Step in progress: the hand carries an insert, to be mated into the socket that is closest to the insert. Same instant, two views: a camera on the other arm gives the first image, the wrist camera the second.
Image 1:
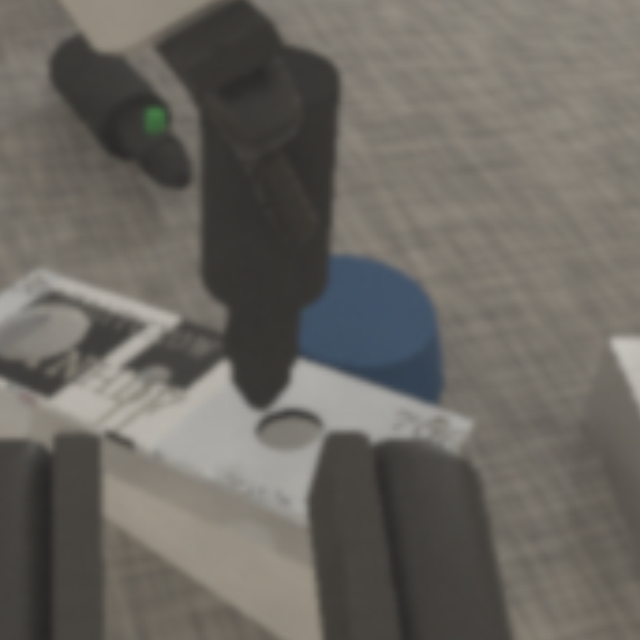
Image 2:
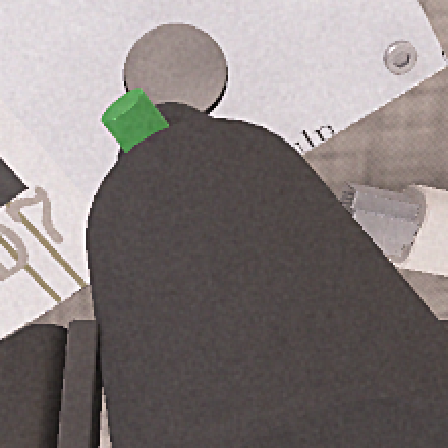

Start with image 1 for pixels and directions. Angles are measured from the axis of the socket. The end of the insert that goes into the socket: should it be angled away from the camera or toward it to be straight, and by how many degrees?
Toward the camera, 7°

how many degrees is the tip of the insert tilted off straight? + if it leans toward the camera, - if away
-7°

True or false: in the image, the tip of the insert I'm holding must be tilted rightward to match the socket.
True

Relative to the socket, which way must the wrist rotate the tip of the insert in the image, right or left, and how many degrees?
Right, 7 degrees

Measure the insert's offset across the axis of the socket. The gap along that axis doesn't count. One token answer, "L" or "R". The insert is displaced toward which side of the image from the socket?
L

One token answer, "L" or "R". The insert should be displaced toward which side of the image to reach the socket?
R

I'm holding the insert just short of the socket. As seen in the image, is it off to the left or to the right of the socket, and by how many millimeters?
To the left, 5.8 mm
